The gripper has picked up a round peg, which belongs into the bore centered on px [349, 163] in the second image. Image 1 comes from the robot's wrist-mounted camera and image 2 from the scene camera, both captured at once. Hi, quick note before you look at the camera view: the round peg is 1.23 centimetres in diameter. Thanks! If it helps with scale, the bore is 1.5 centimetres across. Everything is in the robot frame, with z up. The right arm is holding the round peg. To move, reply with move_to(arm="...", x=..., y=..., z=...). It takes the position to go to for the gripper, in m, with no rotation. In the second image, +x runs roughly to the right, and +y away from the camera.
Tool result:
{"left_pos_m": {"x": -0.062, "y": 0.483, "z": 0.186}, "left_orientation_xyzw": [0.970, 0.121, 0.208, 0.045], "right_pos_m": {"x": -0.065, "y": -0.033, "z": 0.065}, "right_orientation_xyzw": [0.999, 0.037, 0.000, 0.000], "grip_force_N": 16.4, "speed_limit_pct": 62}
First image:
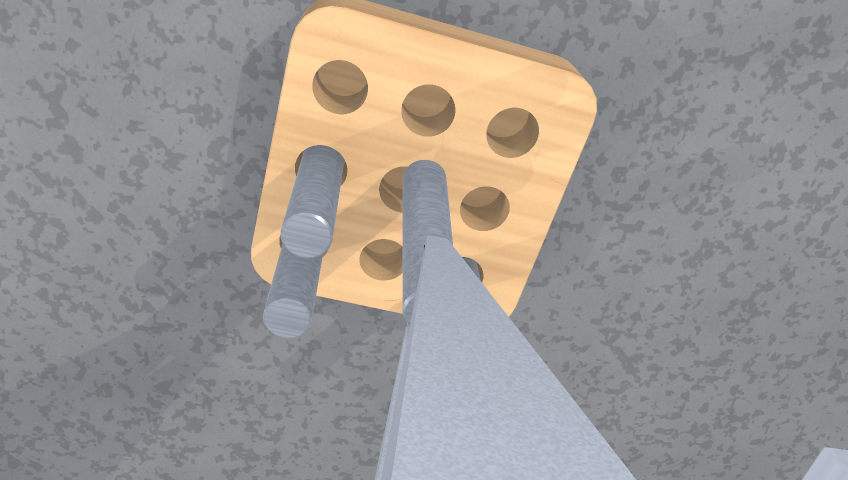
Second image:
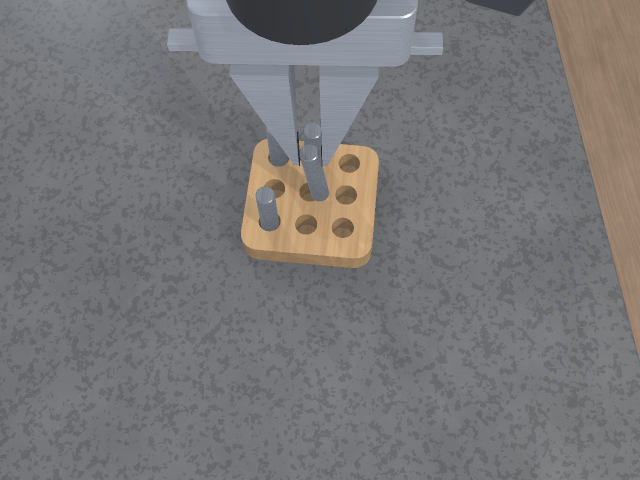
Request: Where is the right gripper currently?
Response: {"x": -0.065, "y": -0.033, "z": 0.065}
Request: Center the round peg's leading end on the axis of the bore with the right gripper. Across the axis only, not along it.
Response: move_to(arm="right", x=-0.048, y=-0.005, z=0.065)
